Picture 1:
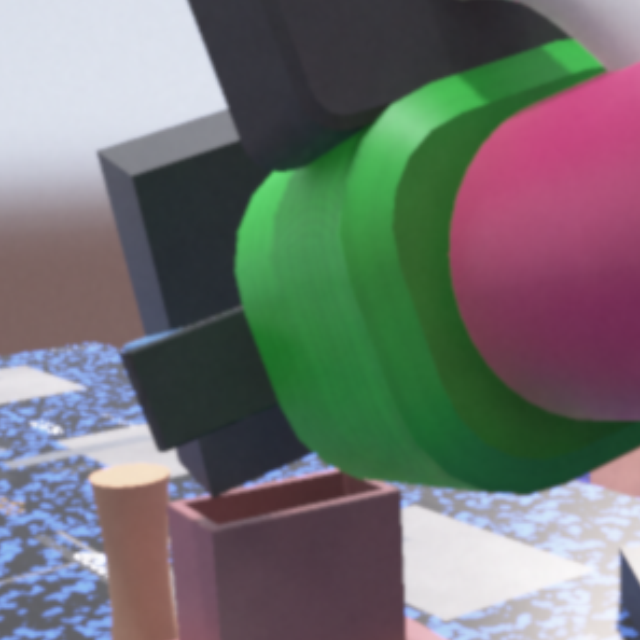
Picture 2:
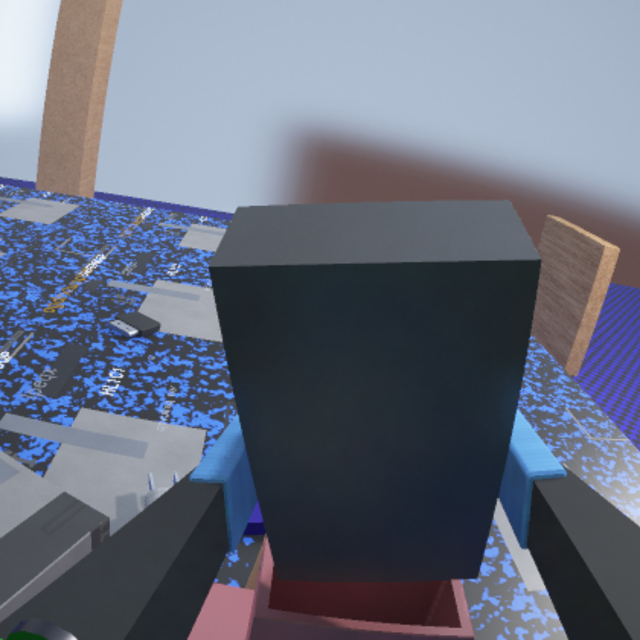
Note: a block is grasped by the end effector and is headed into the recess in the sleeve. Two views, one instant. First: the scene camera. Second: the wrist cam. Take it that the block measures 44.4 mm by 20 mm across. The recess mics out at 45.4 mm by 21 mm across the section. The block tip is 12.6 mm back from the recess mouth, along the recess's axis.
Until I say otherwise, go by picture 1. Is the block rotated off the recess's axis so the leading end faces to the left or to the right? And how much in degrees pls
6.9° right
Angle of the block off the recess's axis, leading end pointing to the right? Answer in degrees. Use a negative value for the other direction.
6.9
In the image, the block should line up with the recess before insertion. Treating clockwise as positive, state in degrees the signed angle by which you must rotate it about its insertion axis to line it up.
-1.9°
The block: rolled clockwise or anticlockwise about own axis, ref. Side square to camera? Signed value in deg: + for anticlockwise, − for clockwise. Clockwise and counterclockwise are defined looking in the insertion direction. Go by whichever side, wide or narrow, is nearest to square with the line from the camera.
20.9
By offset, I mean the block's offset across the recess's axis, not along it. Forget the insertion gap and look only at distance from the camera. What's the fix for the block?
Move it toward the camera.
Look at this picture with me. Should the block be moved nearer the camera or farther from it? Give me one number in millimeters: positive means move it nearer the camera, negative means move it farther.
+2.4 mm
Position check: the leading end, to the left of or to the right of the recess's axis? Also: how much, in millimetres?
1.2 mm left
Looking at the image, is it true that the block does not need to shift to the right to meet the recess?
No
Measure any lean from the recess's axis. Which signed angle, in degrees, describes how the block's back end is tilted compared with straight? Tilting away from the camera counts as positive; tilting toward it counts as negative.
-18.3°
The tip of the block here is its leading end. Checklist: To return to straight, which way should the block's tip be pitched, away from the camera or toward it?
The tip should be pitched 18.3° toward the camera.
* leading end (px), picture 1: [276, 444]
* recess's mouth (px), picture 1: [284, 496]
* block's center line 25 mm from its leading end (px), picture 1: [257, 357]
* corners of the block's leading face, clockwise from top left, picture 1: [178, 461], [333, 395], [373, 427], [212, 498]
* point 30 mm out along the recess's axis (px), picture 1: [276, 377]
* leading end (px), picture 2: [377, 545]
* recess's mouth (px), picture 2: [365, 588]
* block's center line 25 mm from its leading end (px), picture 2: [377, 479]
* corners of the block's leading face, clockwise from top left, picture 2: [287, 511], [468, 509], [477, 578], [278, 580]
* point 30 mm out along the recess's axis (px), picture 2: [398, 497]
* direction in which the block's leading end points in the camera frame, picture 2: [0.05, 0.86, 0.50]
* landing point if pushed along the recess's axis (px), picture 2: [365, 581]
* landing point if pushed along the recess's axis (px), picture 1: [279, 493]
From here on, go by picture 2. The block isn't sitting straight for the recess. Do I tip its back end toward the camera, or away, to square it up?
Away
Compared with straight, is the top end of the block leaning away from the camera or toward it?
Toward
